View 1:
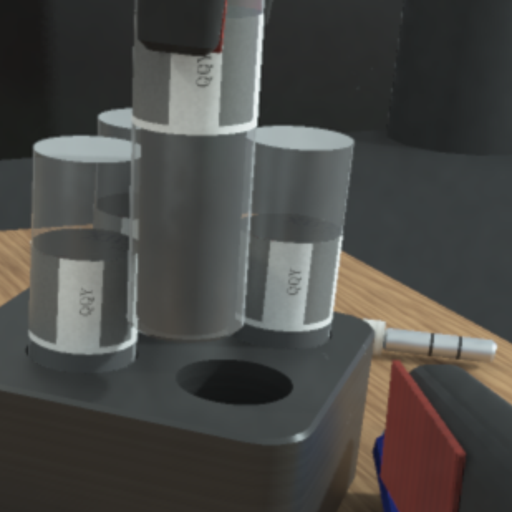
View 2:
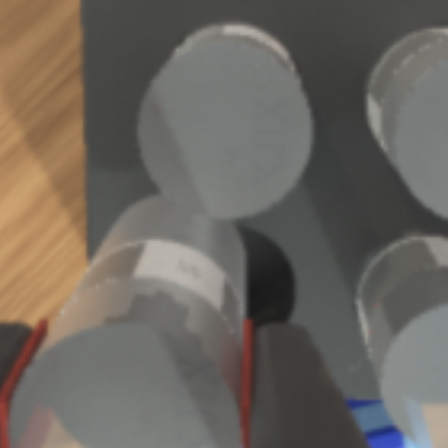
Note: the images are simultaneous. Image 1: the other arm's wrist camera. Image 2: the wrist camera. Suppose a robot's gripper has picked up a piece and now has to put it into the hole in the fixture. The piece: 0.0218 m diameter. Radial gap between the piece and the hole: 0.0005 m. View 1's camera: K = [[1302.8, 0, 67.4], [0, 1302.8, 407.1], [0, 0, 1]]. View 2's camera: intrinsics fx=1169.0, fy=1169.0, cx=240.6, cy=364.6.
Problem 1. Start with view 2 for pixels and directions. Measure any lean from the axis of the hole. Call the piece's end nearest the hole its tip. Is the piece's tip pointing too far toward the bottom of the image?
Yes
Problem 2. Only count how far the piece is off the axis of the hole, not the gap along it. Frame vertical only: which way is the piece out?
Toward the top
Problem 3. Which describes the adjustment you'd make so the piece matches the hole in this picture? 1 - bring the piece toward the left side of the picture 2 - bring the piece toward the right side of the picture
2
